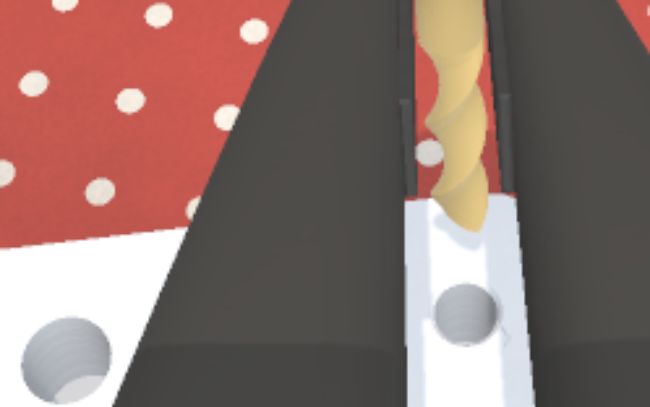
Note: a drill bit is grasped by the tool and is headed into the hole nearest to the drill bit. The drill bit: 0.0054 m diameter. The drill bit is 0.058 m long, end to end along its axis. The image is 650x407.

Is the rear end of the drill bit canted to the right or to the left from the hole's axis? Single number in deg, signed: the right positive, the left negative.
-1
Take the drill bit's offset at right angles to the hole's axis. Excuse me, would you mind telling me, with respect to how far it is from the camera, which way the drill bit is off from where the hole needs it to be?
Too far from the camera
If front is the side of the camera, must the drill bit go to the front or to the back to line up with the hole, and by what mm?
To the front, 4.7 mm.
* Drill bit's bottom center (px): (460, 211)
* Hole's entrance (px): (465, 311)
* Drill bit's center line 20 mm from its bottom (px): (454, 105)
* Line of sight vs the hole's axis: 24°
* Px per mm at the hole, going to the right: 10.3
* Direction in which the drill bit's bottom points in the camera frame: [0.05, 0.64, 0.77]
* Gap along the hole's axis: 11.9 mm
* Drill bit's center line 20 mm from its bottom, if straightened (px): (460, 104)
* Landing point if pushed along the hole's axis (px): (460, 266)
